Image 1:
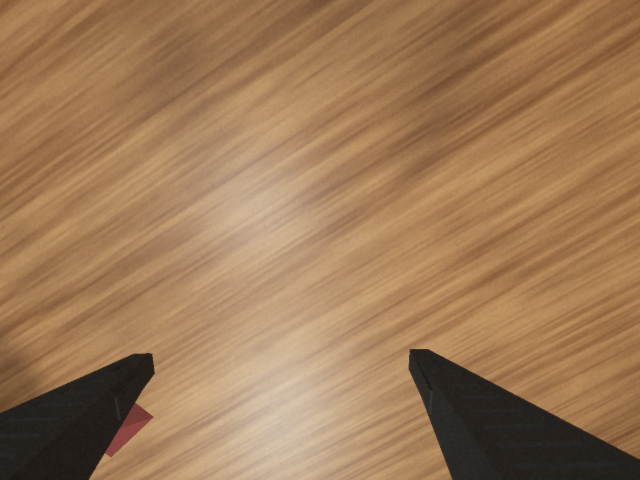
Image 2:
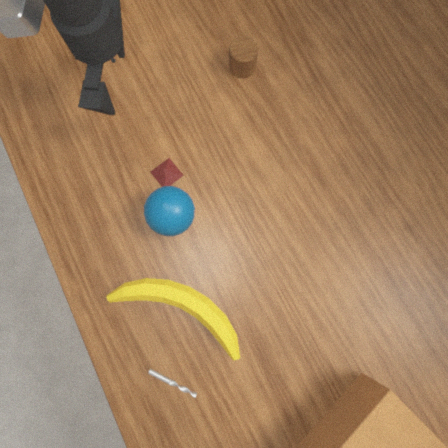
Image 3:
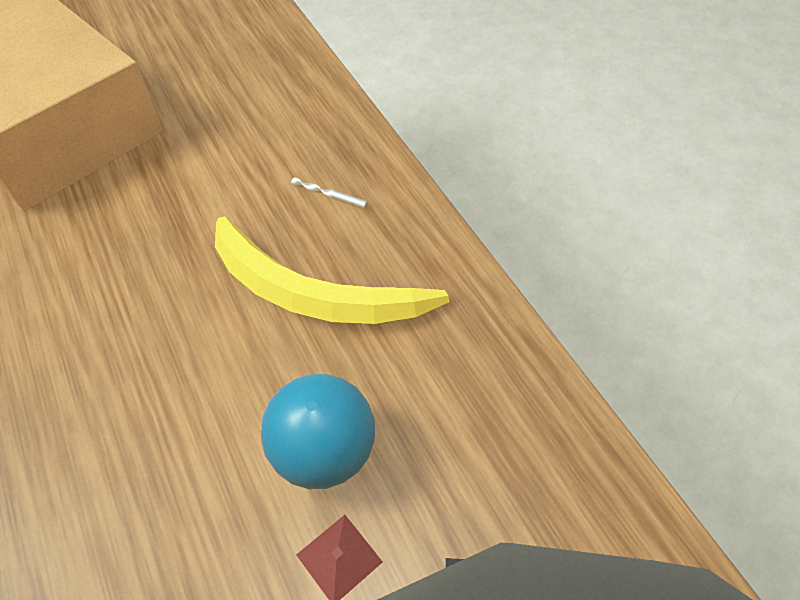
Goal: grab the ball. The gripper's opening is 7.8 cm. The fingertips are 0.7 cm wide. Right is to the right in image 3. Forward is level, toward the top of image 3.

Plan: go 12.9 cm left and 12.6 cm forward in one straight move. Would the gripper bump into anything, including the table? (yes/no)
no
